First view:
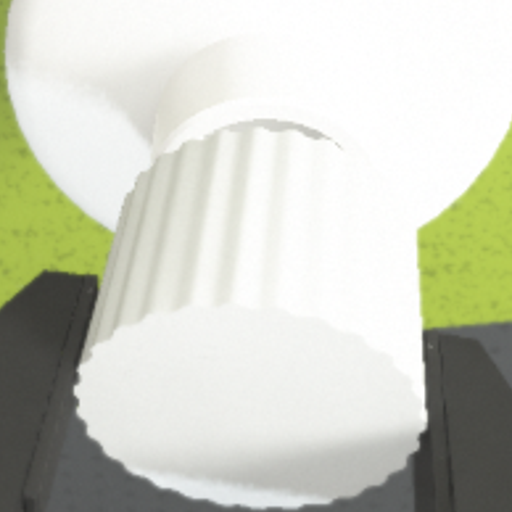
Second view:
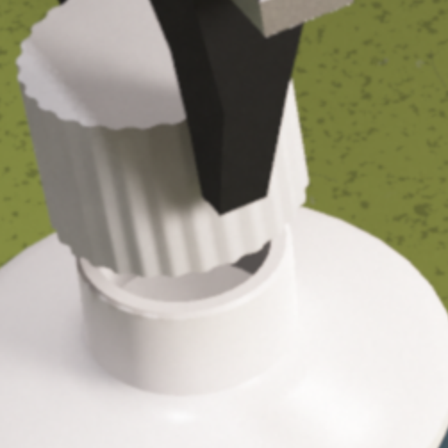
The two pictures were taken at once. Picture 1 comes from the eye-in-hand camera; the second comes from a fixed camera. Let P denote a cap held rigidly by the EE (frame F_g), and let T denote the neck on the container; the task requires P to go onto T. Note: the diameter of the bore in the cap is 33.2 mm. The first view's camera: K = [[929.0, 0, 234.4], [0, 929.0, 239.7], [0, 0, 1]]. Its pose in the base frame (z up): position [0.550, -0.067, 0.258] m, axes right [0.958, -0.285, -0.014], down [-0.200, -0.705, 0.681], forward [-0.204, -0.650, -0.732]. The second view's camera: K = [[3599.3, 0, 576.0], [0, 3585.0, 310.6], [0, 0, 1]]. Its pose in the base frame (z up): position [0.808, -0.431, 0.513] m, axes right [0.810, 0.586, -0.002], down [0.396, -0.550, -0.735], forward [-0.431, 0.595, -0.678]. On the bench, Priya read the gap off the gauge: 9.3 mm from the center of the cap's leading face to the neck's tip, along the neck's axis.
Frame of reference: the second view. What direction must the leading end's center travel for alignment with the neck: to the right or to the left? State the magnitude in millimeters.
0 mm
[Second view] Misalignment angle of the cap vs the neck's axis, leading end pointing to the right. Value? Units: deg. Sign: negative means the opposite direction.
4
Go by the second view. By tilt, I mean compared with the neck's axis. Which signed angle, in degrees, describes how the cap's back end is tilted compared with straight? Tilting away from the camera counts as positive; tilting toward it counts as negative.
+3°
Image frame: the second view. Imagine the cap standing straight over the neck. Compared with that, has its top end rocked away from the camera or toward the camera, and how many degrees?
Away from the camera, 3 degrees.
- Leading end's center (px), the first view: (265, 244)
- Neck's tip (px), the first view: (264, 197)
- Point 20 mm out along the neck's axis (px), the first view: (266, 306)
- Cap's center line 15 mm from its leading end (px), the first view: (256, 336)
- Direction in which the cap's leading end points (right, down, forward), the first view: [0.10, -0.70, 0.70]
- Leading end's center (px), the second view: (178, 194)
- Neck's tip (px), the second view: (183, 242)
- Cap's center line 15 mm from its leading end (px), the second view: (162, 112)
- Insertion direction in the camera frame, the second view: [0.00, 0.73, 0.68]
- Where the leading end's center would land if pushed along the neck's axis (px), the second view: (183, 242)
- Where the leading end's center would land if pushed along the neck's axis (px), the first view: (265, 197)
